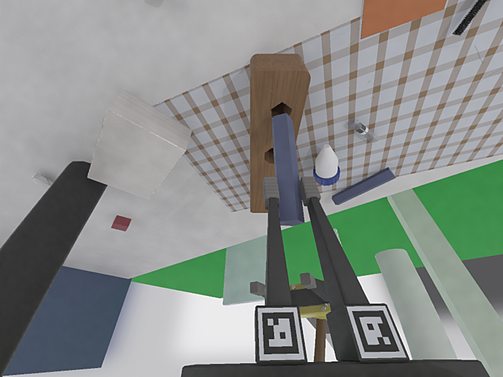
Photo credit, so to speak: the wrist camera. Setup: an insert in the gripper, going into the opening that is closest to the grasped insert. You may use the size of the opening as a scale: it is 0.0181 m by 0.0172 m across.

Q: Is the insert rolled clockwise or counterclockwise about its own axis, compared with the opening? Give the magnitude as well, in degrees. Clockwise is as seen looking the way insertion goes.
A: Clockwise, 16°

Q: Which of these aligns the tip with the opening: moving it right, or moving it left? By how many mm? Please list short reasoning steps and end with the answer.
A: Tip at (281, 121), opening at (280, 113)
Gap along the axis ≈ 6.9 mm
Pushed straight in, it lands at (280, 116)
Its miss has a component of 0.9 px left
Scale that way ≈ 1.23 px/mm
Offset = 0.9 / 1.23 = 0.7 mm
Answer: Right, 0.7 mm

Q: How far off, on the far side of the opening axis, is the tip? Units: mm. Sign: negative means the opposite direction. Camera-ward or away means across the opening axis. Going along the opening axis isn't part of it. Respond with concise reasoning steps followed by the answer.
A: Tip at (281, 121), opening at (280, 113)
Gap along the axis ≈ 6.9 mm
Pushed straight in, it lands at (280, 116)
Its miss has a component of 3.0 px away from the camera
Scale that way ≈ 1.07 px/mm
Offset = 3.0 / 1.07 = 2.8 mm
Answer: 2.8

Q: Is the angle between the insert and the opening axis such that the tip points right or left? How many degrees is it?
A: Right, 5°

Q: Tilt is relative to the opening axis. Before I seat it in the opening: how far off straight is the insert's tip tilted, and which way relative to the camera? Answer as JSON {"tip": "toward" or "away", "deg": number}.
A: {"tip": "toward", "deg": 14}

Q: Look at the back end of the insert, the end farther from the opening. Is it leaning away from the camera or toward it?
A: Away
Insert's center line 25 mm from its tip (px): (283, 146)
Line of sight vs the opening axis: 31°
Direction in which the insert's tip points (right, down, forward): [0.00, -0.92, 0.40]
